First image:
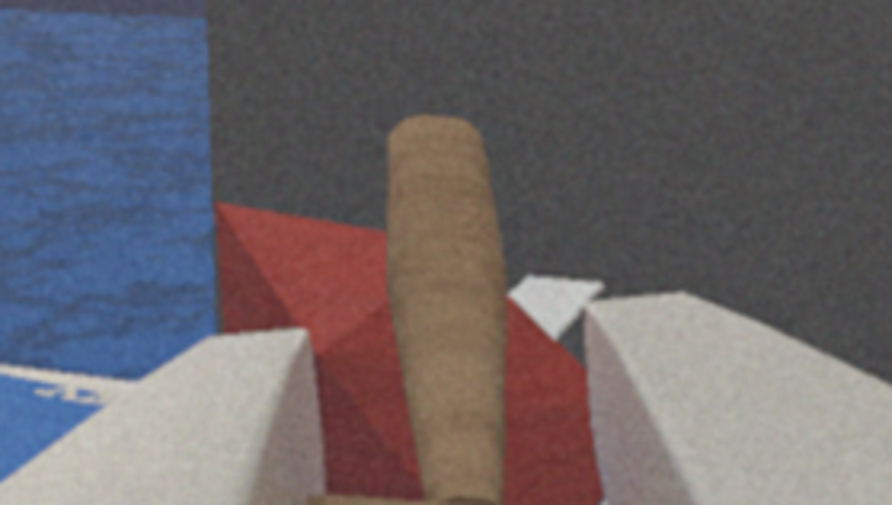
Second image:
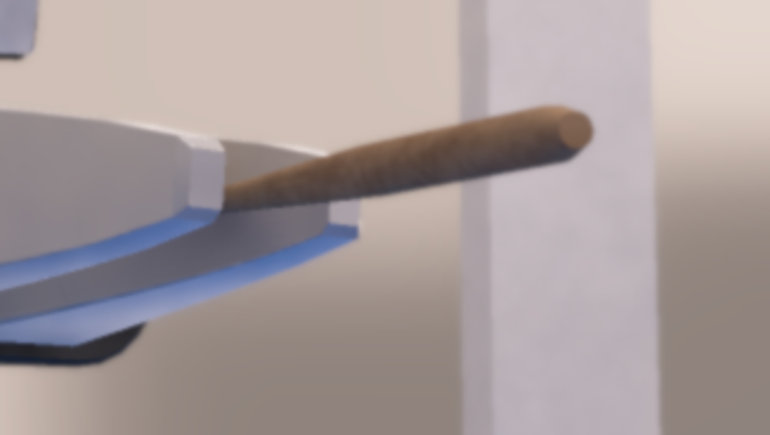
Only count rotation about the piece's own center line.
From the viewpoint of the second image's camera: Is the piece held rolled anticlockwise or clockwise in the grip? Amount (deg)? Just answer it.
anticlockwise, 10.7°
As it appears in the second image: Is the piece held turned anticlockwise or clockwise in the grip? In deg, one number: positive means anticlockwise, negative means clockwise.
10.7
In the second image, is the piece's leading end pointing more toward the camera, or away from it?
toward
